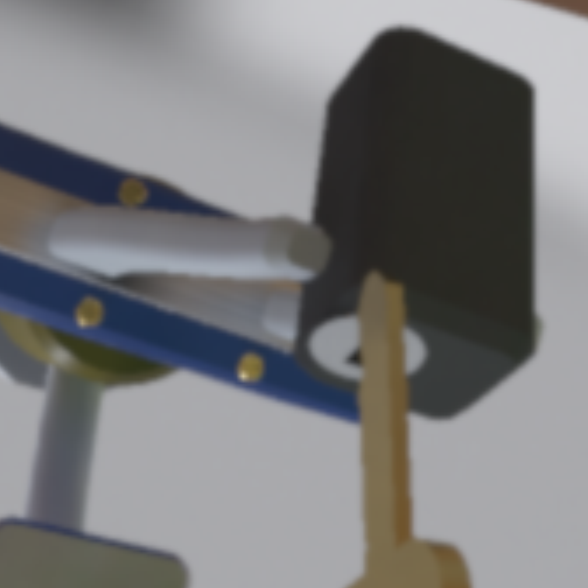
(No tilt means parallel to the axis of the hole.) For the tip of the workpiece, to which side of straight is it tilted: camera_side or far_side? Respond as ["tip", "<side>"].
["tip", "camera_side"]
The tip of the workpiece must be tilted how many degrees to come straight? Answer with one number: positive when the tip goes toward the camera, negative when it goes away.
-4°
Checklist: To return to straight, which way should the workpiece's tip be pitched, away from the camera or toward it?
The tip should be pitched 4° away from the camera.
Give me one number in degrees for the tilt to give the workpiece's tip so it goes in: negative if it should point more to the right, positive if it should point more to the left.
-6°
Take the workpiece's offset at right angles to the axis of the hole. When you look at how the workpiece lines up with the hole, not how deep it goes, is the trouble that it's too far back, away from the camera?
No
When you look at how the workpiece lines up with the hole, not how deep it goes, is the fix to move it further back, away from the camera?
Yes
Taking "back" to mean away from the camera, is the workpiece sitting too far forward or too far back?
too far forward
